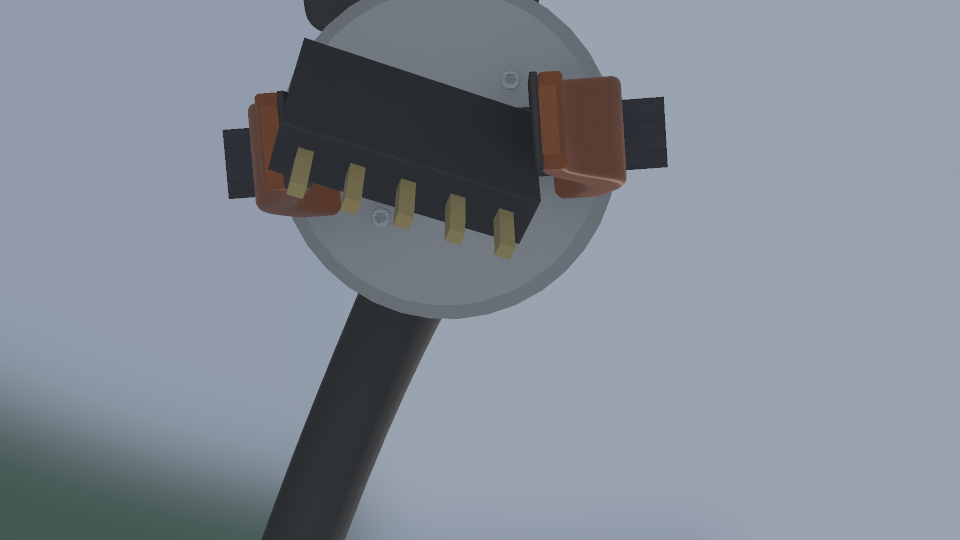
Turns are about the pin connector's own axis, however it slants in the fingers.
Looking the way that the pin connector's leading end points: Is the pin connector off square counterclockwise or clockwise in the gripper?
Counterclockwise

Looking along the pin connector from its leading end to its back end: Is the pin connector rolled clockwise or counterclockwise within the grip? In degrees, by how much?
Clockwise, 25°
